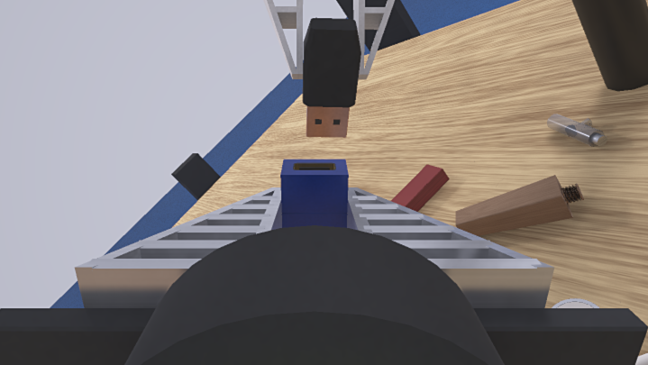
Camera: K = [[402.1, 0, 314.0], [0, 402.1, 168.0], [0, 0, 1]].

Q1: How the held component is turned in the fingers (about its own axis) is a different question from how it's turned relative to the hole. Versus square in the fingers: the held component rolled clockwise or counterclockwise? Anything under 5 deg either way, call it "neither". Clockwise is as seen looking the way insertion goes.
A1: neither

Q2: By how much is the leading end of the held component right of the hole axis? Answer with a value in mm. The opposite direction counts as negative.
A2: 3.5

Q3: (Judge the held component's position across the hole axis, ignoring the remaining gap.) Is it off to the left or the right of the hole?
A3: right

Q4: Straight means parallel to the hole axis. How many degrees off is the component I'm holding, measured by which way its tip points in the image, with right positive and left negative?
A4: -2°

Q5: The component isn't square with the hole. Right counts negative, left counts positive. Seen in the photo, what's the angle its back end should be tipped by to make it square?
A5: 2°

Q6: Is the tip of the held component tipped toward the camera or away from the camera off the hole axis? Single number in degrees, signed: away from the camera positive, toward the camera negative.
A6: 19

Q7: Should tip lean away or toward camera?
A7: toward

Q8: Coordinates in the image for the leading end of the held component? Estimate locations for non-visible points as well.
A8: (326, 133)

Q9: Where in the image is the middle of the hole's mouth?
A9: (314, 166)

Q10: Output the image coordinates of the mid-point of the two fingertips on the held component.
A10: (329, 76)

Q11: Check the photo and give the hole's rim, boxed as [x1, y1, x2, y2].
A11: [294, 163, 334, 169]

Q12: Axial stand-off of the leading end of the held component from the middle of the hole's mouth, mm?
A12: 11.7 mm

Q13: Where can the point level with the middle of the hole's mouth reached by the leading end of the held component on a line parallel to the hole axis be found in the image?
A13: (325, 169)

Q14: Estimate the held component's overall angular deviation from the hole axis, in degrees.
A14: 19 deg

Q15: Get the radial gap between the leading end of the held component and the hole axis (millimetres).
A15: 4.1 mm
